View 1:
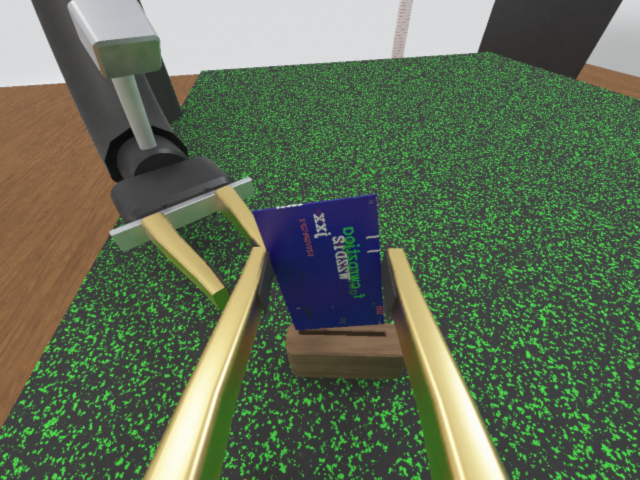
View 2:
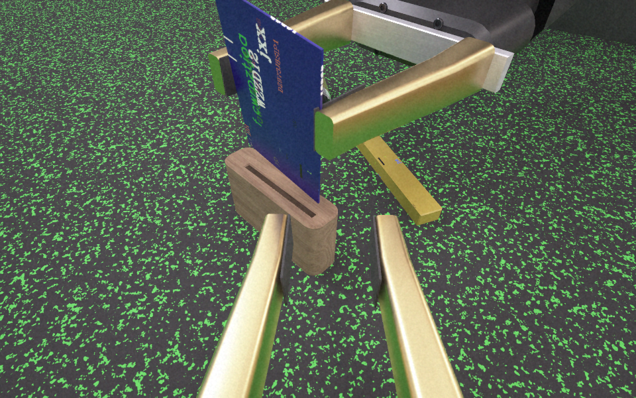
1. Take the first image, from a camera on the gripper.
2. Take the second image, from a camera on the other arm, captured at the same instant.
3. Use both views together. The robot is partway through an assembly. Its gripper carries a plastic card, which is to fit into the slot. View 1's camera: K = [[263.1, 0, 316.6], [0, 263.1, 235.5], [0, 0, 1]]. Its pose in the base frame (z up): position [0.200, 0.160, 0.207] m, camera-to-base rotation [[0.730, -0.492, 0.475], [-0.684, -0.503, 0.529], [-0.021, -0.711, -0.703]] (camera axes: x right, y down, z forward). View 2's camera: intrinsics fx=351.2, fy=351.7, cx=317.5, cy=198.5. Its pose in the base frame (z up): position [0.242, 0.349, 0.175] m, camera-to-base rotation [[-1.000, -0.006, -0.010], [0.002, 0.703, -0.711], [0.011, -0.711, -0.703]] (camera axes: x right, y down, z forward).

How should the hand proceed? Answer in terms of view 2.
Tilt the plastic card's top 13.3 degrees to the far side, pivoting on its tip. Move the plastic card 3.0 mm left. Then guide it straight in.
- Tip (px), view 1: (338, 326)
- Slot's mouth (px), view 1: (341, 332)
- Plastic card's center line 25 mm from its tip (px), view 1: (332, 299)
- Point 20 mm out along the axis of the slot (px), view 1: (343, 317)
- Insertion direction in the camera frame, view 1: [0.02, 0.71, 0.70]
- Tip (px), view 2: (282, 172)
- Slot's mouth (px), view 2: (278, 188)
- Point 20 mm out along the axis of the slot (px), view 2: (275, 159)
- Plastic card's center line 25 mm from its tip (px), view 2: (278, 140)
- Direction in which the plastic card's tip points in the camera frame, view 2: [-0.01, 0.53, 0.85]
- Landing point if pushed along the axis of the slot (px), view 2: (283, 188)
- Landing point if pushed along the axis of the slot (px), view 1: (338, 335)
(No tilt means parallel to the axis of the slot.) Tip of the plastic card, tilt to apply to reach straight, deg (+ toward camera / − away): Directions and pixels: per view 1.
-8.5°
